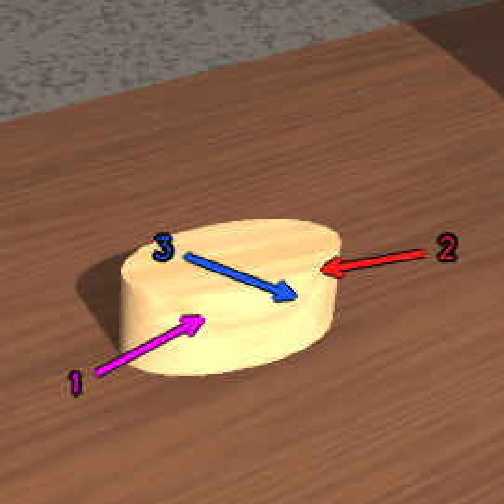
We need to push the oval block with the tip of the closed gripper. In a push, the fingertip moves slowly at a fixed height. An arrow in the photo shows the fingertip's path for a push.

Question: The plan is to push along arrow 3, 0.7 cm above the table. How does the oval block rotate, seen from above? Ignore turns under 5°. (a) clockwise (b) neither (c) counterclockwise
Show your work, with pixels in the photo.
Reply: The push goes from (187, 256) to (292, 296).
In the photo, it goes mostly right.
The center of mass is at (231, 294). Projected to the push's height, it's at (229, 313).
The push's line passes above the center of mass.
Pushing right, above the center of mass, turns it clockwise.
Answer: a
